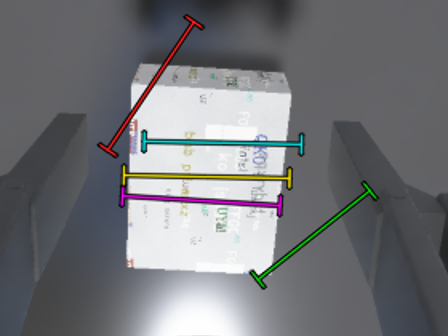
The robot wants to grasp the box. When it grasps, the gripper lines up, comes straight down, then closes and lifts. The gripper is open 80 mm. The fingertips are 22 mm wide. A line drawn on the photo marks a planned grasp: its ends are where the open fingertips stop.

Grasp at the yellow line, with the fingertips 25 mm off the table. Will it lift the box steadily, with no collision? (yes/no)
yes
